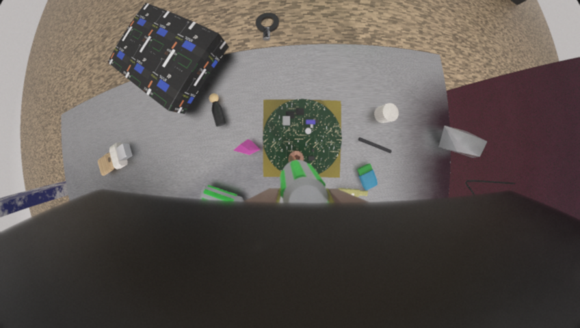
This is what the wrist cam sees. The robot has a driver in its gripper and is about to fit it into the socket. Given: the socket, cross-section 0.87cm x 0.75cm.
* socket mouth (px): x=296, y=158
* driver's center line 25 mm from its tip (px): x=293, y=162

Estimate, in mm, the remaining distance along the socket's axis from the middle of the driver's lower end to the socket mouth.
Unclear from nearly end-on: probably 3 to 28 mm. A look from the side would settle it.
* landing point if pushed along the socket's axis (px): x=291, y=157
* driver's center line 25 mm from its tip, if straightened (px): x=291, y=160

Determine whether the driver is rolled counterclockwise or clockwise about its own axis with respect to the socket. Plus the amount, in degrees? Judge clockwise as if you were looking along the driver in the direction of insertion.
Can't tell exactly from this view: somewhere between 2.0° counterclockwise and 36.0° counterclockwise. I'd look again from closer, or from another side.

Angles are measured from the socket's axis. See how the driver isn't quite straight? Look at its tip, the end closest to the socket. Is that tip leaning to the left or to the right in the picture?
Left

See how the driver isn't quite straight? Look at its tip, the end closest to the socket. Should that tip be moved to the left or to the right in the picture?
Right

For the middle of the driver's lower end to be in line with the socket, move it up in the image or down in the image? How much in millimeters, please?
1 mm down

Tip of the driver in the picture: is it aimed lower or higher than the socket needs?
higher

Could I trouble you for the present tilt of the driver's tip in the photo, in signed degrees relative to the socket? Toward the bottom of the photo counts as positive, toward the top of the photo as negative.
-4.8°
